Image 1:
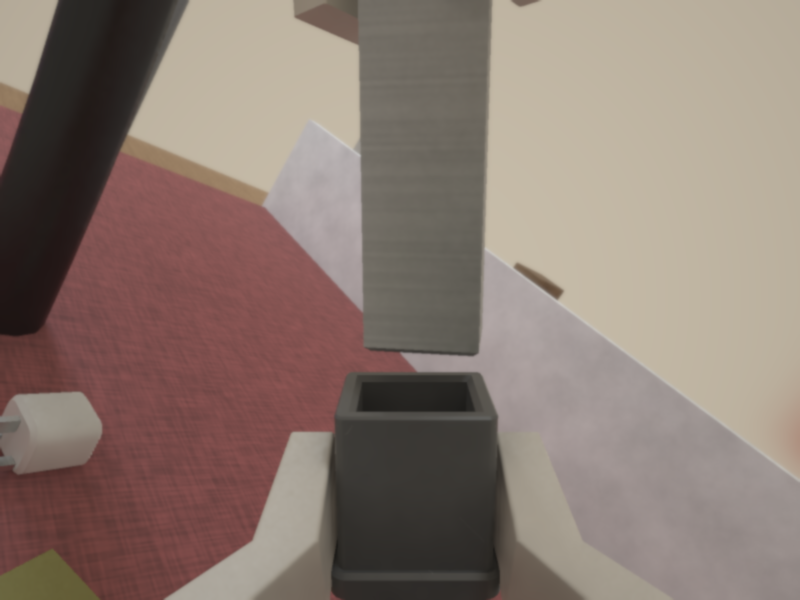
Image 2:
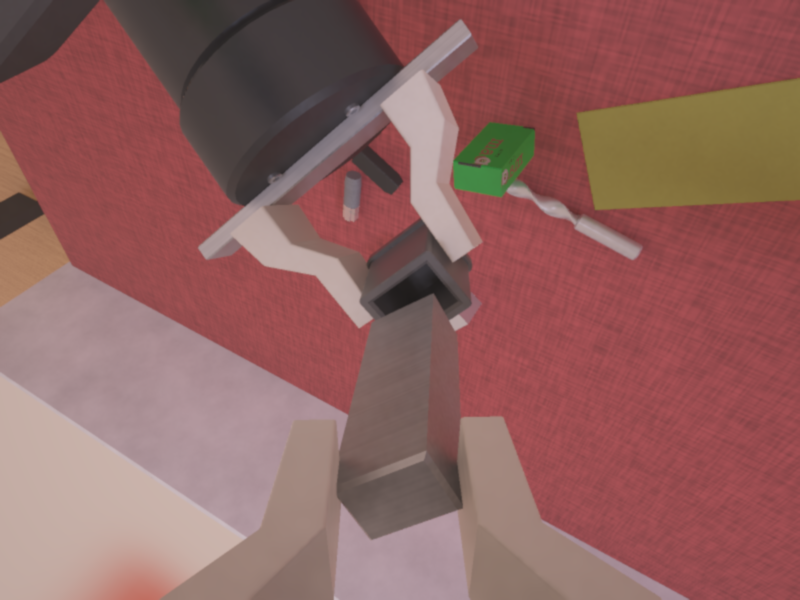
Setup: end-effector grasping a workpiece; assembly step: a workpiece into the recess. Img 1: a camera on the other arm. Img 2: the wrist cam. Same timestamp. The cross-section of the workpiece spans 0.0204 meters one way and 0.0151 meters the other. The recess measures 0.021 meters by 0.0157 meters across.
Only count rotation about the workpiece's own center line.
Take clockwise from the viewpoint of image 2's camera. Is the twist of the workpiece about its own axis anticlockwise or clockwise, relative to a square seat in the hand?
anticlockwise
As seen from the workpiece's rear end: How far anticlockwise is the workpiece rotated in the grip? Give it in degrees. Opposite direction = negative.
29
